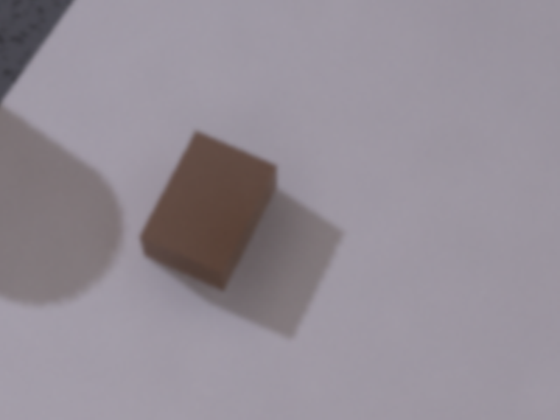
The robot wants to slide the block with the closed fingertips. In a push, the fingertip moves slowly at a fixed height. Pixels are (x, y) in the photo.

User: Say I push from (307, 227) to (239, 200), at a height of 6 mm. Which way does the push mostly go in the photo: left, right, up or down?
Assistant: left

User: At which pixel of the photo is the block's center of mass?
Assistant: (209, 211)

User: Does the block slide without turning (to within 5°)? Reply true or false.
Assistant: false
